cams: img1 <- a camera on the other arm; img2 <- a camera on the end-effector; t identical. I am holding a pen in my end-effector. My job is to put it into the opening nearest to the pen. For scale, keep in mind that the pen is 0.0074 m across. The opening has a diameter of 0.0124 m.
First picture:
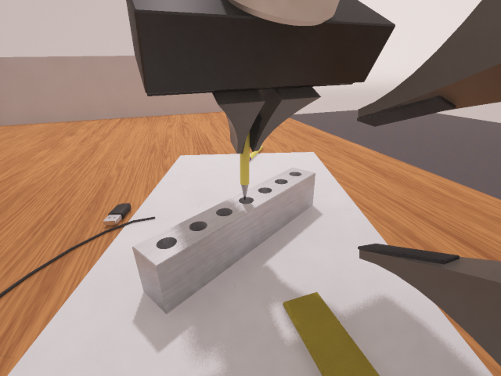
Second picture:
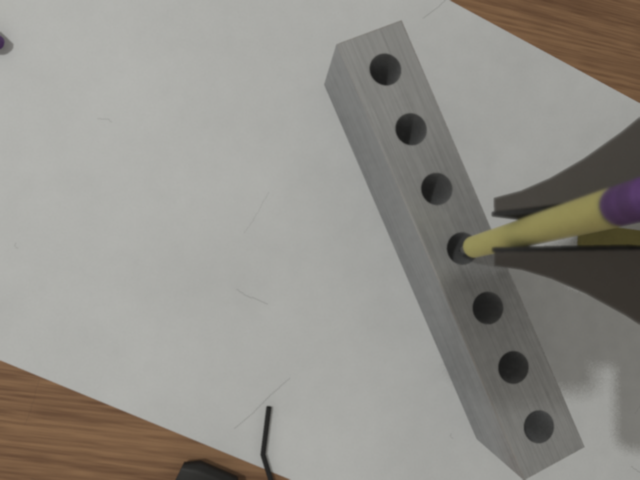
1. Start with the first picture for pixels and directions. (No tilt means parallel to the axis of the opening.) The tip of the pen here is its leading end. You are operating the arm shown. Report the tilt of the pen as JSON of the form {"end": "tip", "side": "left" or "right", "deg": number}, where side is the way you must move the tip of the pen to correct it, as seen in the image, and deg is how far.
{"end": "tip", "side": "right", "deg": 1.9}
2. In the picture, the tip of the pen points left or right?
left
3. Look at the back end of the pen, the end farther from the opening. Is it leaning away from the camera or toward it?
Away
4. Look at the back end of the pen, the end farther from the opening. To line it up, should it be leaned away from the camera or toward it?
Toward it
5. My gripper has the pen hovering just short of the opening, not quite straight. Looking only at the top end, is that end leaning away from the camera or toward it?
Away from the camera.
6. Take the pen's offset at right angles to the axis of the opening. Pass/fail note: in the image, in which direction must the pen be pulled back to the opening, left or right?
Right
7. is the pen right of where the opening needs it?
no
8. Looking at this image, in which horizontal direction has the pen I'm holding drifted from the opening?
To the left.
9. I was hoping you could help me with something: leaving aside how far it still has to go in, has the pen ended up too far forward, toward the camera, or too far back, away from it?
back
